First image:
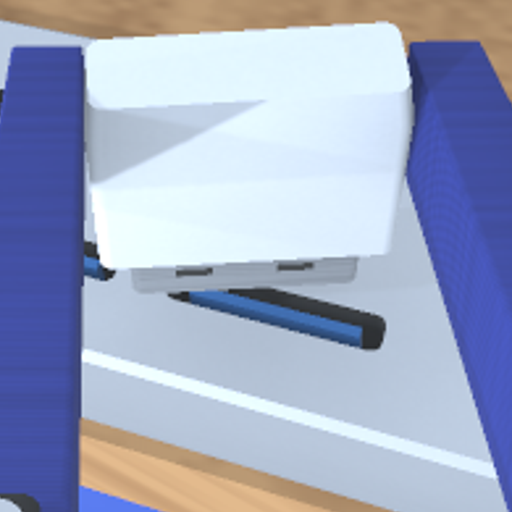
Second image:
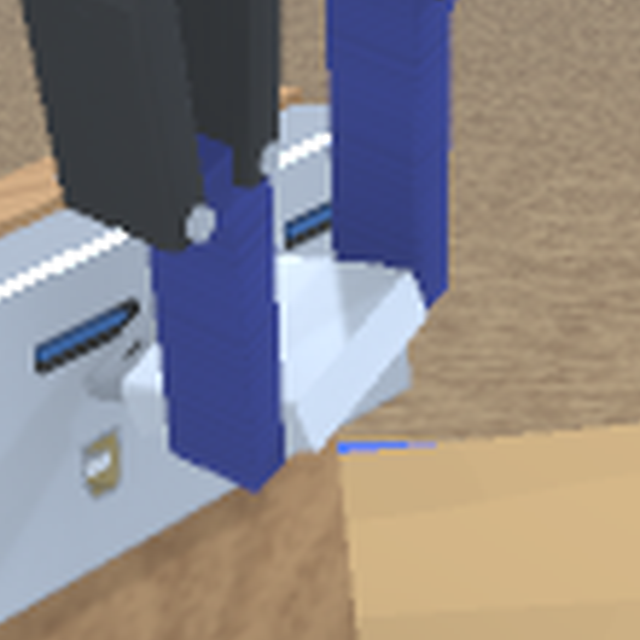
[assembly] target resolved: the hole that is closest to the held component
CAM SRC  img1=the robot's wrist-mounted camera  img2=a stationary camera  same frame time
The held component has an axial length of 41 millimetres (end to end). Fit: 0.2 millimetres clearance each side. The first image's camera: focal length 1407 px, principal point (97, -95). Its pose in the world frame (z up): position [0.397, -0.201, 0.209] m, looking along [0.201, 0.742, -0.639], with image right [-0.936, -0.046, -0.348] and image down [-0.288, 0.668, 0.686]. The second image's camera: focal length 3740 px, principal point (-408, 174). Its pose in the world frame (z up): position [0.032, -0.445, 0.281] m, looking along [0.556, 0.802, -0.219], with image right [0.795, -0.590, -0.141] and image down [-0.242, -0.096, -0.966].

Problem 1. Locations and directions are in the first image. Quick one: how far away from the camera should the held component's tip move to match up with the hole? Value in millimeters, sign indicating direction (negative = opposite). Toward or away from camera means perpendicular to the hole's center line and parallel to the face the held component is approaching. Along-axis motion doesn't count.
-1.6
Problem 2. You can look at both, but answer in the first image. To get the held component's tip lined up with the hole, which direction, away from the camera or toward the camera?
toward
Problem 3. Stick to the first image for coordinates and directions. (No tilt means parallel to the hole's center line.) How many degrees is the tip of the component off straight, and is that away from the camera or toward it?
2°, away from the camera
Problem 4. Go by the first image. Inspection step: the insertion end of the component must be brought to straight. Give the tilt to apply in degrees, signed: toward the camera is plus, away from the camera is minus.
2°
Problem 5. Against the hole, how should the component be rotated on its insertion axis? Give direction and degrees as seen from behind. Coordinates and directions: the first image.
Clockwise 22°
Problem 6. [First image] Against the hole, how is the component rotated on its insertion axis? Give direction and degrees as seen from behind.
Anticlockwise 22°
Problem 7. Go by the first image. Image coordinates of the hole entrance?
(273, 307)
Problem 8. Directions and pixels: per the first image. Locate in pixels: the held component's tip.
(243, 272)
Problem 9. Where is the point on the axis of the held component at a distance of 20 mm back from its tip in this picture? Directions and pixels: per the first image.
(244, 182)
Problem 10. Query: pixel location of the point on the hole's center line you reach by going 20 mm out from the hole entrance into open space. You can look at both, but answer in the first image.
(265, 216)
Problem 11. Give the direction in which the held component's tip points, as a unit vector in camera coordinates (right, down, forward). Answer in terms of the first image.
[0.07, 0.69, 0.72]
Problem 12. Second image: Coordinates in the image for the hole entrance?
(87, 336)
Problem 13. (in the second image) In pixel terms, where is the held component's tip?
(133, 334)
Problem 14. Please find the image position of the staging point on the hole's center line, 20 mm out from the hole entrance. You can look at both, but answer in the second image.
(199, 346)
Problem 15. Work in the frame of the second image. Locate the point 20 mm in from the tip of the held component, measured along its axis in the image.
(241, 346)
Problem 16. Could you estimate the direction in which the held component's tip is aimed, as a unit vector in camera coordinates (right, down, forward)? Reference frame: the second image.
[-0.68, -0.06, 0.73]
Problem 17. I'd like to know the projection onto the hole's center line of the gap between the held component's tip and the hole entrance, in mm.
5.8 mm
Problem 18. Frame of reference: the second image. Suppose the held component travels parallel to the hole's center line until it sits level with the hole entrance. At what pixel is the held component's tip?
(101, 331)
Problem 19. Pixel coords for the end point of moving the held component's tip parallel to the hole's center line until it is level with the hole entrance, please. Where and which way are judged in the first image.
(245, 297)
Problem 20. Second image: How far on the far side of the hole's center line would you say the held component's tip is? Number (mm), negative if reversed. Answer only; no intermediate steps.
3.6
